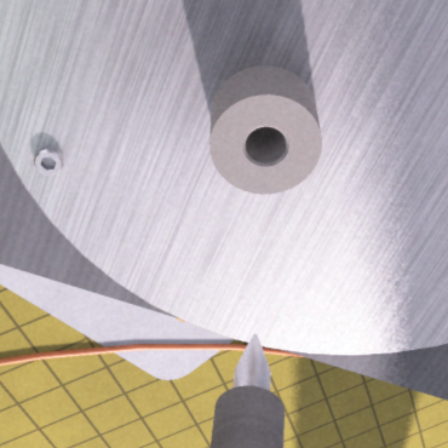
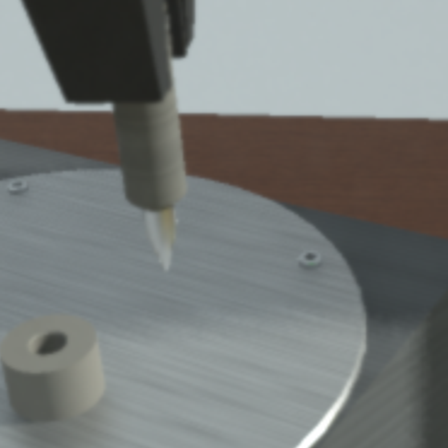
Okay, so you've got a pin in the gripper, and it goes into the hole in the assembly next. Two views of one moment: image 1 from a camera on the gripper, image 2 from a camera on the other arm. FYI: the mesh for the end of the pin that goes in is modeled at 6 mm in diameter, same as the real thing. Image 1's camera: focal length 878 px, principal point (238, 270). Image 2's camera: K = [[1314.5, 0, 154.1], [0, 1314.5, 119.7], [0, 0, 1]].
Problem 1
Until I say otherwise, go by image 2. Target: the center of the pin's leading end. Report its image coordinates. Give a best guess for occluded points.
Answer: (165, 269)

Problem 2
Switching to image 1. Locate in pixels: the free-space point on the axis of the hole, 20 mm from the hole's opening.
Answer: (270, 210)

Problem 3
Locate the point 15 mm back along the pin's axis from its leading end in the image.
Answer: (250, 400)

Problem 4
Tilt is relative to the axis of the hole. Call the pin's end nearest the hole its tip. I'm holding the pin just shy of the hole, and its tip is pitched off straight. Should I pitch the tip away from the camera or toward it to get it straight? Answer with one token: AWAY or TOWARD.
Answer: AWAY

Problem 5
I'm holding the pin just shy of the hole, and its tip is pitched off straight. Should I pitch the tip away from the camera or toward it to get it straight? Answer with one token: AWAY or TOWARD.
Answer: AWAY

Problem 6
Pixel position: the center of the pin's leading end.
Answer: (255, 335)

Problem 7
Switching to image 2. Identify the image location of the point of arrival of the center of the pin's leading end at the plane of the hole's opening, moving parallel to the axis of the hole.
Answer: (177, 353)

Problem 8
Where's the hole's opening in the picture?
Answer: (47, 342)

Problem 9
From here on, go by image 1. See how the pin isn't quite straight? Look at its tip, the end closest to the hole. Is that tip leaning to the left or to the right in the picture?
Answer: Right

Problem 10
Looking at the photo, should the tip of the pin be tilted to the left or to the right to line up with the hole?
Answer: To the left.

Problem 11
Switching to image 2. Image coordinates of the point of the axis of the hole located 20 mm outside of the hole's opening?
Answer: (31, 254)

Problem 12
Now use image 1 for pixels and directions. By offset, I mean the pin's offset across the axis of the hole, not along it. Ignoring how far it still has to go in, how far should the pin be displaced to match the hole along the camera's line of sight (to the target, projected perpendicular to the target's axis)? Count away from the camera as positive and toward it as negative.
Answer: -26.0 mm

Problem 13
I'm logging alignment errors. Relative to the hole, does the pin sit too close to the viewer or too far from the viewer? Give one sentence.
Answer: It sits too far from the viewer.

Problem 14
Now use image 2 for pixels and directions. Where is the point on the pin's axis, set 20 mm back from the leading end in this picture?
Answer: (153, 176)

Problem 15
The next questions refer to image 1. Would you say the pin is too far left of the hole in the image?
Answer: Yes

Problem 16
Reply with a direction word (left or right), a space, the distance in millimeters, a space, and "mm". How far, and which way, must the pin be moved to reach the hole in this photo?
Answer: right 3.4 mm

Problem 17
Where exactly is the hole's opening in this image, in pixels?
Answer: (265, 146)

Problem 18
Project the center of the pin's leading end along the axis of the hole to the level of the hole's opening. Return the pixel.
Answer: (253, 270)
